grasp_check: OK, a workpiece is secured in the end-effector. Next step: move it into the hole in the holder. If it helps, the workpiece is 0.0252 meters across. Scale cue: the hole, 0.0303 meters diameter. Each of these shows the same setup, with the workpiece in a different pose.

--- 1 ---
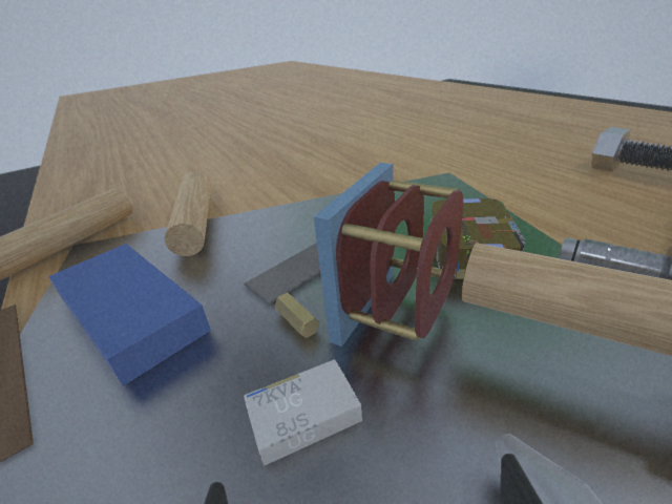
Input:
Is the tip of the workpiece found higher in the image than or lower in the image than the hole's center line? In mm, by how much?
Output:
1 mm lower

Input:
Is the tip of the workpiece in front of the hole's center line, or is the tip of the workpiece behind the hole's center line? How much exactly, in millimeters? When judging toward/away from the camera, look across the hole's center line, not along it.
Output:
2 mm behind

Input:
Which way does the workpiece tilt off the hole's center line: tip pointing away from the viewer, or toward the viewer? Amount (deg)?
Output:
0 degrees
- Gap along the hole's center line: 12 mm

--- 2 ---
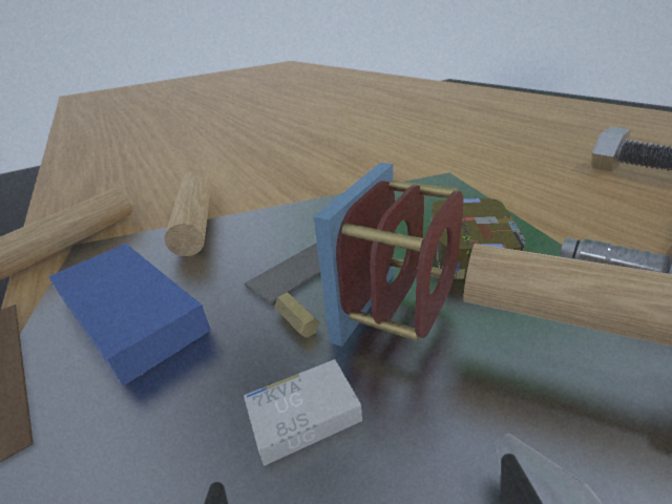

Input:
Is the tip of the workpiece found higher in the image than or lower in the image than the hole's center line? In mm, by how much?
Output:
2 mm lower

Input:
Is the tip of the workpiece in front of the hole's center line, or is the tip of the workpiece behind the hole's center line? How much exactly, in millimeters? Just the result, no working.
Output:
4 mm behind

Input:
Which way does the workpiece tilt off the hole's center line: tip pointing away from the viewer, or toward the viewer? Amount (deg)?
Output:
4 degrees toward
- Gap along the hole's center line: 11 mm
